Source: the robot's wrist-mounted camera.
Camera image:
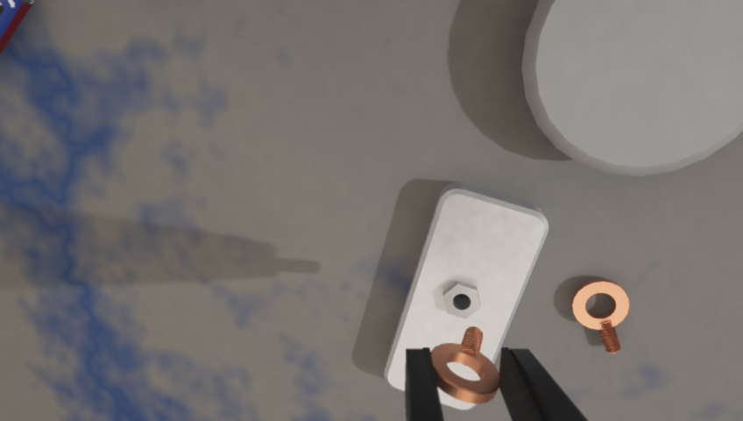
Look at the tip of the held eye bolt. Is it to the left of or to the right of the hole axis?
right
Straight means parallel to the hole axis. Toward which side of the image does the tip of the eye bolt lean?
Right
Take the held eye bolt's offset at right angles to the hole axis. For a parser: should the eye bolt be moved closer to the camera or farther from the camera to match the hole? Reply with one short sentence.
It should be moved farther from the camera.
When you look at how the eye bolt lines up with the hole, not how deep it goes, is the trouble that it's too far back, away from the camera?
No
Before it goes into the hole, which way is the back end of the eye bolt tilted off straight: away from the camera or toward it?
The back end is tilted 2° toward the camera.
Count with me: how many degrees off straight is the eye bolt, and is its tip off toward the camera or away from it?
2 degrees, away from the camera.
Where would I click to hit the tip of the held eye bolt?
(474, 334)
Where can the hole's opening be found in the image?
(461, 301)
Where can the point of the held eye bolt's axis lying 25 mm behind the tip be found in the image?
(457, 390)
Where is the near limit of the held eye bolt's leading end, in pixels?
(473, 326)
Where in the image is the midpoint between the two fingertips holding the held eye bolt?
(464, 365)
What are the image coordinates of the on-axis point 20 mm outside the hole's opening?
(462, 335)
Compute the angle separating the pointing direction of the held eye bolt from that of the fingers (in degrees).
20 deg
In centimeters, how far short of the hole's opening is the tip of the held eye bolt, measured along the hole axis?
2.40 cm
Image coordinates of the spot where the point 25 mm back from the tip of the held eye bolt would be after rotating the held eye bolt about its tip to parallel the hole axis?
(478, 394)
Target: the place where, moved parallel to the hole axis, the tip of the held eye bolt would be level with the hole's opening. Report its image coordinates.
(471, 294)
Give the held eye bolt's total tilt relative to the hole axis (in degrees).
10 deg
